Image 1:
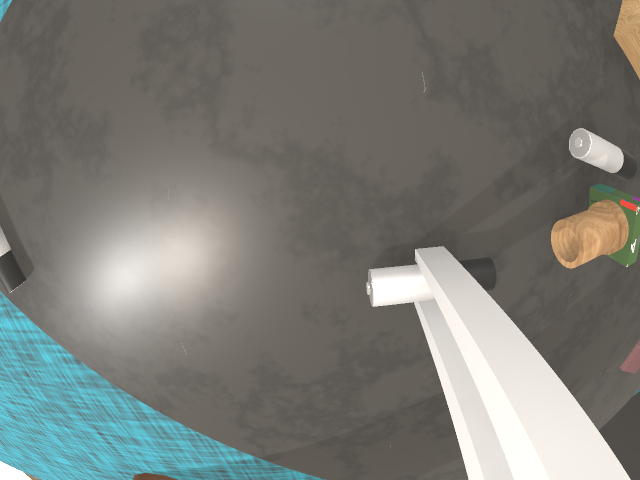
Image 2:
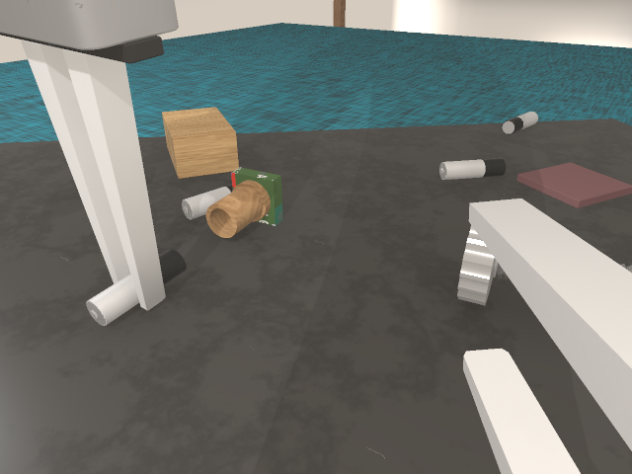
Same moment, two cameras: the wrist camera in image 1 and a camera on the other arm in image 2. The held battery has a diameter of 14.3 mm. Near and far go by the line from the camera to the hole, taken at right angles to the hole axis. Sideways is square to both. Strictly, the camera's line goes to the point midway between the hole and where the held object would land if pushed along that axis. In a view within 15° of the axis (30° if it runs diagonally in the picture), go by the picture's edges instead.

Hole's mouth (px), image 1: [566, 244]
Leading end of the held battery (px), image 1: [489, 273]
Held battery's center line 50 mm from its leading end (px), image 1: [370, 288]
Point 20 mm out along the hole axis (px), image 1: [535, 256]
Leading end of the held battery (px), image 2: [177, 260]
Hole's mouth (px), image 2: [221, 221]
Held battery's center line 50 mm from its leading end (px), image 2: [95, 313]
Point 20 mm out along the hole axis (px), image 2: [200, 235]
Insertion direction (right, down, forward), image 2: [0.45, -0.44, 0.78]
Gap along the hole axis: 43 mm
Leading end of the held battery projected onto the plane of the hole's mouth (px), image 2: [225, 226]
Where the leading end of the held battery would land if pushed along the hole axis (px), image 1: [561, 246]
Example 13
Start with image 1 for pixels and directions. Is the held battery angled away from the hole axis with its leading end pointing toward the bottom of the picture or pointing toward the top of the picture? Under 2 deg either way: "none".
Down
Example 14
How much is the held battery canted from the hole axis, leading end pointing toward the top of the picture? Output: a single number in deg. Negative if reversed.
-10
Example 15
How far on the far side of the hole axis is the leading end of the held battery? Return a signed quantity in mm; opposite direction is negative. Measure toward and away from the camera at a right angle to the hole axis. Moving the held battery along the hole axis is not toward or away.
4
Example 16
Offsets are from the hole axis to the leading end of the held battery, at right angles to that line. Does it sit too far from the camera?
Yes.
